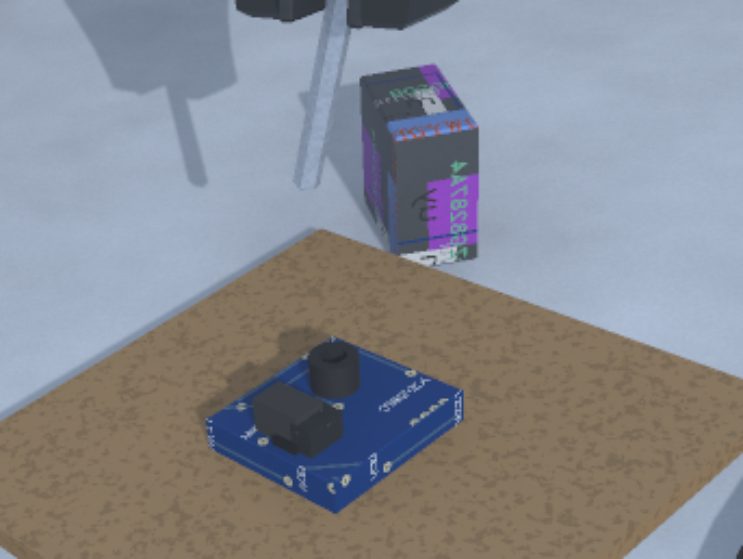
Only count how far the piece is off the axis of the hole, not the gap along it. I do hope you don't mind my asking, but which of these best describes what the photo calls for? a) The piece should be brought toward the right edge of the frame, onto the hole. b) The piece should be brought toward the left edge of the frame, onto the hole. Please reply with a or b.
a

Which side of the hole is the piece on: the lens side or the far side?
the lens side

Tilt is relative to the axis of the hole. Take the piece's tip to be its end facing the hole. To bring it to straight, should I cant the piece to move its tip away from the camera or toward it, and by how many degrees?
Tip toward the camera, 11°

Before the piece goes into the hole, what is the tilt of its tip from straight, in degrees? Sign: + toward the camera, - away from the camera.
-11°

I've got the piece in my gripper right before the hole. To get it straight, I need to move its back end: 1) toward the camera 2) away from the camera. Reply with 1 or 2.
2

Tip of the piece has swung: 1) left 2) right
1
